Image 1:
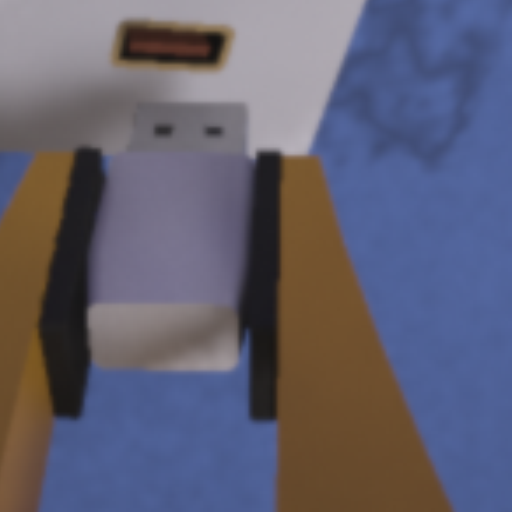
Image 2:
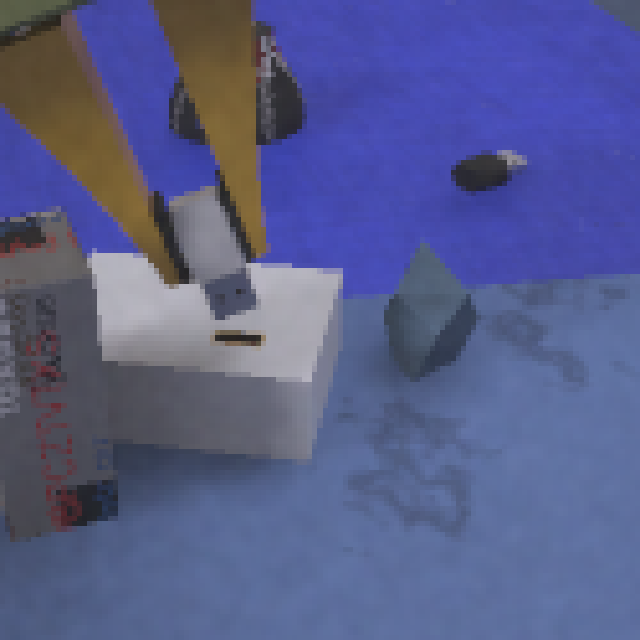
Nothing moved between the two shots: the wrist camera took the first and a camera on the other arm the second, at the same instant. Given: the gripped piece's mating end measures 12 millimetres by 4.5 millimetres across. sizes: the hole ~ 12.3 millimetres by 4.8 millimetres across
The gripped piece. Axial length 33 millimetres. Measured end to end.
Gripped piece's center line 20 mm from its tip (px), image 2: [210, 243]
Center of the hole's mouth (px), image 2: [238, 338]
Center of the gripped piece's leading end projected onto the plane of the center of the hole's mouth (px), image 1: [172, 63]
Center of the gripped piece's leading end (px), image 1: [193, 118]
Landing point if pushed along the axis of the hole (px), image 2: [238, 343]
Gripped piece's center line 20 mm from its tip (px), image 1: [177, 237]
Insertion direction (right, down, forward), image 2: [0.02, 0.75, 0.66]
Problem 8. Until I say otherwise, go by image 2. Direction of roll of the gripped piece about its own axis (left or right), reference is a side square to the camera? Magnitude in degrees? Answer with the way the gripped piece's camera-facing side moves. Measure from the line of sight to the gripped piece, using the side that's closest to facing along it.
Unclear from this view: somewhere between 39 degrees left and 10 degrees right. A closer look or another angle would help.
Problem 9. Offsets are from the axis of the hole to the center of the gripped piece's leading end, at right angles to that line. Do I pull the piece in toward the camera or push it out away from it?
Push it out away from the camera, 2.5 mm.
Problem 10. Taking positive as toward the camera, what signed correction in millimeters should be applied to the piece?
-2.5 mm
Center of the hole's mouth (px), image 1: [173, 46]
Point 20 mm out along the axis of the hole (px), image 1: [217, 160]
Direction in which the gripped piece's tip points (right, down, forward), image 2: [0.34, 0.76, 0.55]
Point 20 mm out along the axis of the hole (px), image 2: [236, 272]
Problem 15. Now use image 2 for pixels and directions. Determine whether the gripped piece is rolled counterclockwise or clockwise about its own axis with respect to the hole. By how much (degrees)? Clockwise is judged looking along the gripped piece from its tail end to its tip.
16 degrees counterclockwise
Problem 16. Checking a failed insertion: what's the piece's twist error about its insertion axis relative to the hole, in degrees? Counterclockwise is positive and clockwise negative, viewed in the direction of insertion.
16°
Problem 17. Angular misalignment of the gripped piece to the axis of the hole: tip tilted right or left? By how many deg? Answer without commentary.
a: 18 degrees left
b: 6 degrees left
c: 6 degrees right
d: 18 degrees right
d
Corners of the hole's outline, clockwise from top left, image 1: [126, 25], [227, 32], [217, 65], [117, 60]
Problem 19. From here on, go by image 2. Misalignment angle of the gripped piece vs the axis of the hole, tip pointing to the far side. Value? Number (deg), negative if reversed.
-6
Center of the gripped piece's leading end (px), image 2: [237, 310]
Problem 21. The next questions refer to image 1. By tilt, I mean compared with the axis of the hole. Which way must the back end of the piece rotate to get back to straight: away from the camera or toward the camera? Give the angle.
Away from the camera, 11°
